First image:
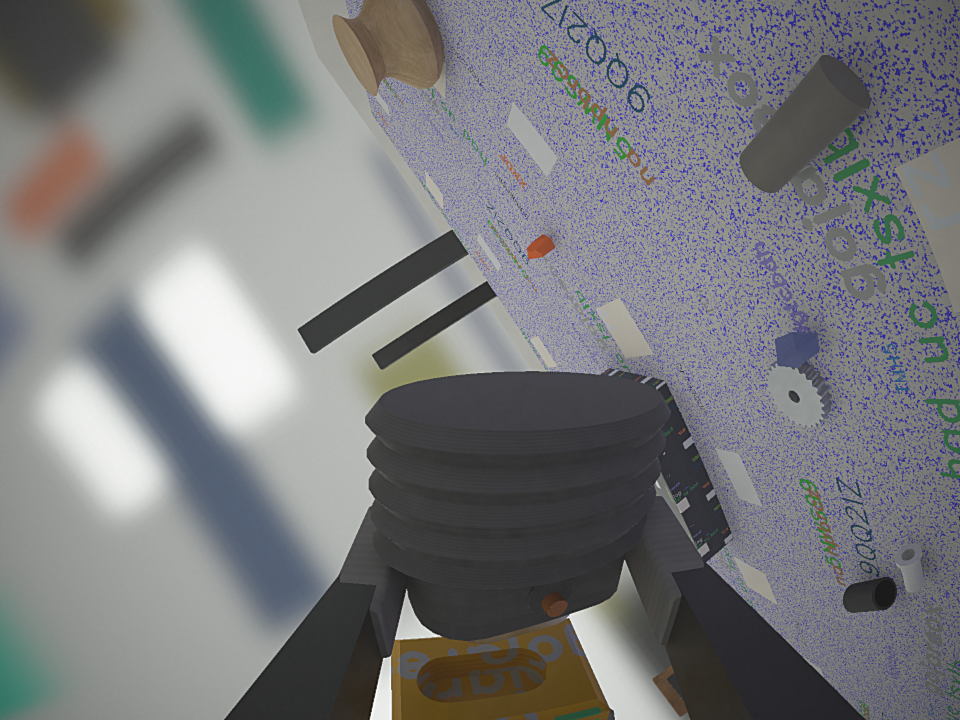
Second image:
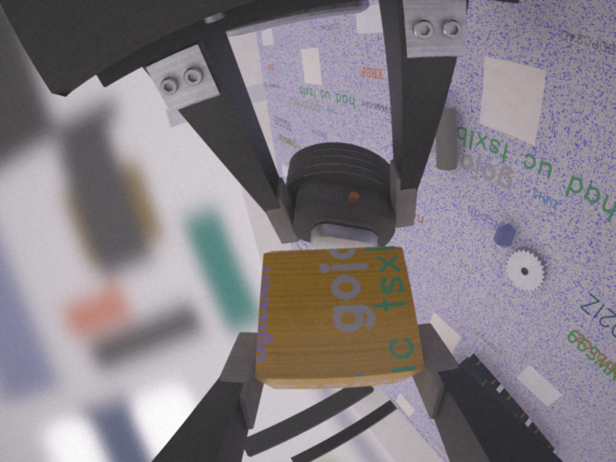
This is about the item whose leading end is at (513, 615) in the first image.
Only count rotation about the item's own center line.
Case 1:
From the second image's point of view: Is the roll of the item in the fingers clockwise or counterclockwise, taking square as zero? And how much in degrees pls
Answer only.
Clockwise, 23°

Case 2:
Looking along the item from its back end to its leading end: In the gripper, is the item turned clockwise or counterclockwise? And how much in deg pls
Counterclockwise, 23°
